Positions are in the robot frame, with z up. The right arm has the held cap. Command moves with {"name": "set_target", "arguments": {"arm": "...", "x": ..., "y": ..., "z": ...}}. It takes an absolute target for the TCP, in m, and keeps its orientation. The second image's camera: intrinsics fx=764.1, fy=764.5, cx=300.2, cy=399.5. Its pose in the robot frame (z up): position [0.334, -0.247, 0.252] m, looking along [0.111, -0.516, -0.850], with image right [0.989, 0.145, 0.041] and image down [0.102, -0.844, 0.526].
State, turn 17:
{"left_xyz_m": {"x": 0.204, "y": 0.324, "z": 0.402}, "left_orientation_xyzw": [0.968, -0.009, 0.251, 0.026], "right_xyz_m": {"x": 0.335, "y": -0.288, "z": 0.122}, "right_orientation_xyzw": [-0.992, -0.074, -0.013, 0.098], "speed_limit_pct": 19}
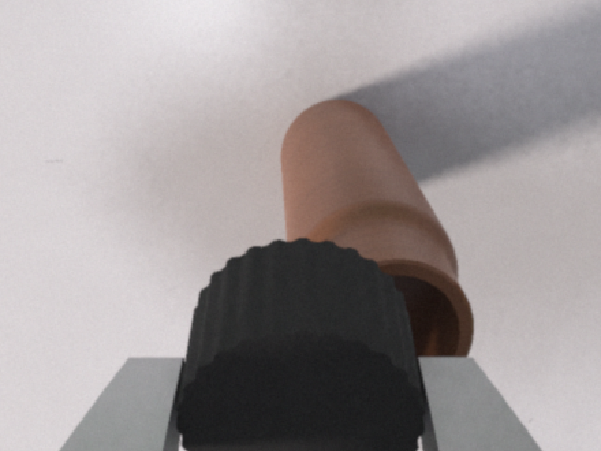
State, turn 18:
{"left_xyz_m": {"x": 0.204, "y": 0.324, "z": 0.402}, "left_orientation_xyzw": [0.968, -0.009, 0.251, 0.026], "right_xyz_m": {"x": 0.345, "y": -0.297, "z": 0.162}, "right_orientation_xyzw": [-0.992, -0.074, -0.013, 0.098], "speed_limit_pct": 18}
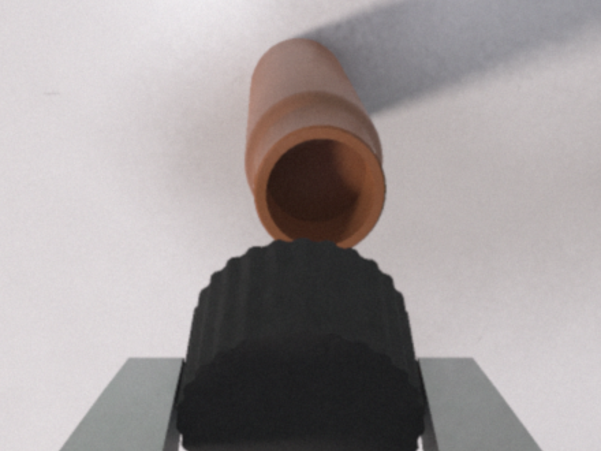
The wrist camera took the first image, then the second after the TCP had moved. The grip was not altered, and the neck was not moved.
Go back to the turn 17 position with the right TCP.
{"name": "set_target", "arguments": {"arm": "right", "x": 0.335, "y": -0.288, "z": 0.122}}

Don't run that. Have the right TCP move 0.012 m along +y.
{"name": "set_target", "arguments": {"arm": "right", "x": 0.345, "y": -0.285, "z": 0.162}}

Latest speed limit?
18%
